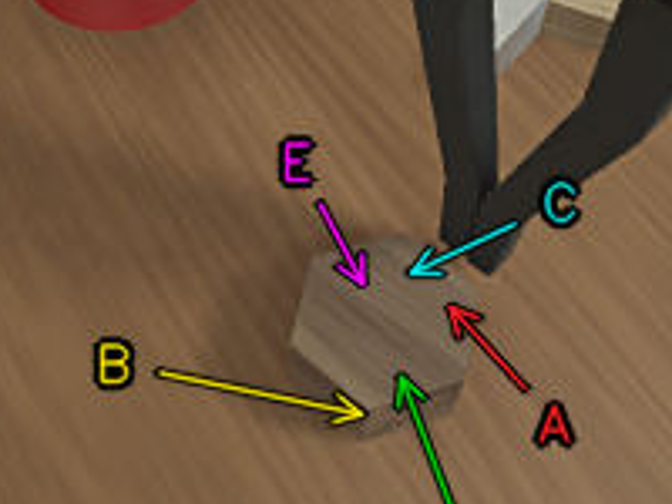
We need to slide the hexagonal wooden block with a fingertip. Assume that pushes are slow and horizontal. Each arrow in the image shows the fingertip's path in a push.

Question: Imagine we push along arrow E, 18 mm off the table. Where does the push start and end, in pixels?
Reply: From [320, 203] to [362, 283]

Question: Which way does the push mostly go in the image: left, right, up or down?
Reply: down

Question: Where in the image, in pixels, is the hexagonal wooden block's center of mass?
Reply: [383, 337]

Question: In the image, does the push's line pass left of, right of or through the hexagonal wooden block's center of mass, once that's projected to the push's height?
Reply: Through it

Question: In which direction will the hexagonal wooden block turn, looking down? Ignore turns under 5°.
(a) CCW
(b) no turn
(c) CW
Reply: b
